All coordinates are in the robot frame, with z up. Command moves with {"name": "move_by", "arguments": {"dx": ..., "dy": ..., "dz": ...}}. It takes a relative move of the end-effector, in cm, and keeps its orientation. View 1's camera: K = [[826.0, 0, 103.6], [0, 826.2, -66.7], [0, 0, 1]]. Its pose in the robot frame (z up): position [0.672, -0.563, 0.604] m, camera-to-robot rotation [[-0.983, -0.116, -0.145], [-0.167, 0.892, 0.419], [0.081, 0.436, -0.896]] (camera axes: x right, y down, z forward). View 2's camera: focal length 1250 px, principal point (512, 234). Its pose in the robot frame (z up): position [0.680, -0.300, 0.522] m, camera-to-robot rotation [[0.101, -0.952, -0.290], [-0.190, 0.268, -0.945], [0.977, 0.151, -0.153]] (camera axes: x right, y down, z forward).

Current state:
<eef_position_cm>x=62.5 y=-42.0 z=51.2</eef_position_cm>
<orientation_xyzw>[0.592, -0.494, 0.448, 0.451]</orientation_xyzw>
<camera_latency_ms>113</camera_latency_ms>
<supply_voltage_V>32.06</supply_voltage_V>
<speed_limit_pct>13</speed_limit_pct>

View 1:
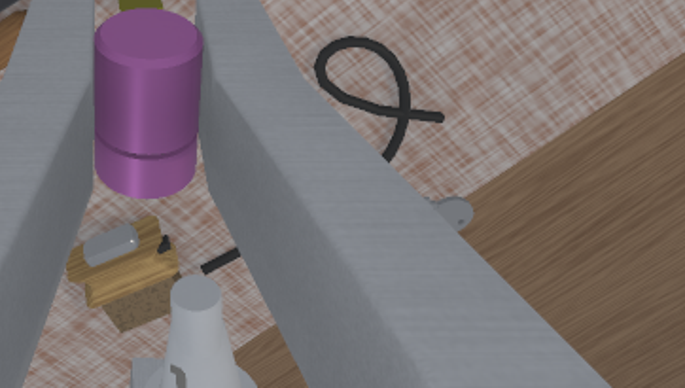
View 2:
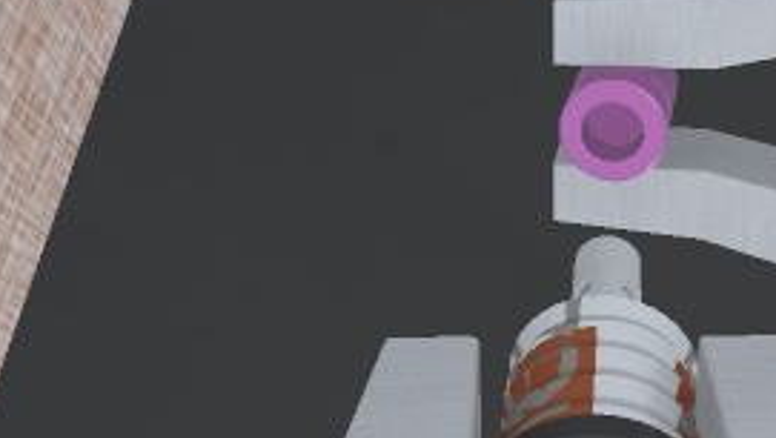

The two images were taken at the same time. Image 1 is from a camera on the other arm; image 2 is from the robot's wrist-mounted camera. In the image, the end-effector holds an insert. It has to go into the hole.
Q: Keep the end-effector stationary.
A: {"name": "move_by", "arguments": {"dx": 0.0, "dy": 0.0, "dz": 0.0}}
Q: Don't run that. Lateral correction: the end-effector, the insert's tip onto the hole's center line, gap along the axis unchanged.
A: {"name": "move_by", "arguments": {"dx": 0.8, "dy": 0.1, "dz": -0.3}}
